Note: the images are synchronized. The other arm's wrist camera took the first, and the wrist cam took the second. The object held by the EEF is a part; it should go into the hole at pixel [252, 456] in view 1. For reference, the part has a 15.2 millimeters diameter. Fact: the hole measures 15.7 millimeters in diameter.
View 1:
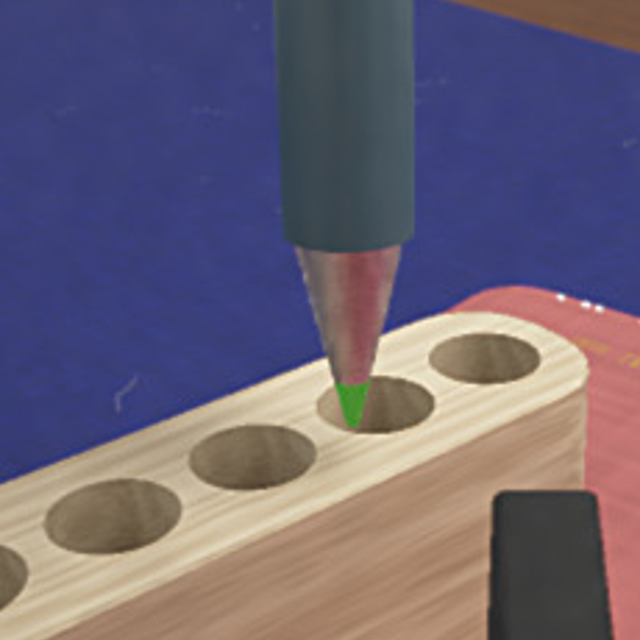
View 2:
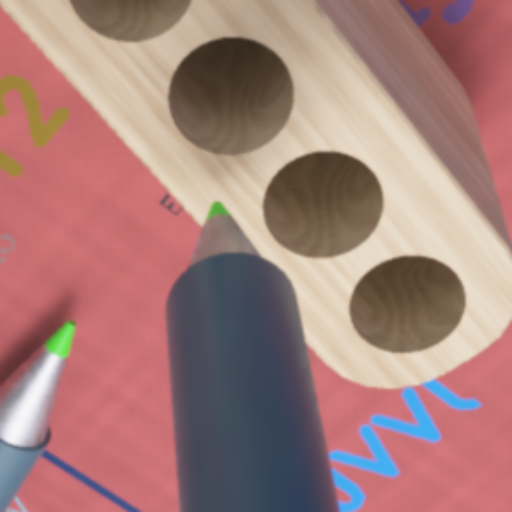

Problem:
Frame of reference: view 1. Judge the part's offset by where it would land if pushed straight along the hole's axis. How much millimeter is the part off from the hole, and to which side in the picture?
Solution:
12.2 mm to the right

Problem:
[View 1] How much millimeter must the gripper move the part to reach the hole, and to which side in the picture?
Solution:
12.2 mm to the left

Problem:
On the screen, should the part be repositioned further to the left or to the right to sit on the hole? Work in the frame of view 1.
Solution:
It should be repositioned further to the left.

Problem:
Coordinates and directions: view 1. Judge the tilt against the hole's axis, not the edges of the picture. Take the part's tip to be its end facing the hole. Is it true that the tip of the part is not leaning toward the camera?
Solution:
No

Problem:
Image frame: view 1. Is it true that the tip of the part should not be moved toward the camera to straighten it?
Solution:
Yes

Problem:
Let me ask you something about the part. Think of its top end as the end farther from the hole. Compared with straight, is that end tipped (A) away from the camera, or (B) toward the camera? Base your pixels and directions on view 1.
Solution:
A

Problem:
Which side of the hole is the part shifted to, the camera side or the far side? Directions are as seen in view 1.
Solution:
The camera side, 2.3 mm.

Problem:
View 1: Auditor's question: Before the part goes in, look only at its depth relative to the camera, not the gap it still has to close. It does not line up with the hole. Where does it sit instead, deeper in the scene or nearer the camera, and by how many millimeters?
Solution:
Nearer the camera, 2.3 mm
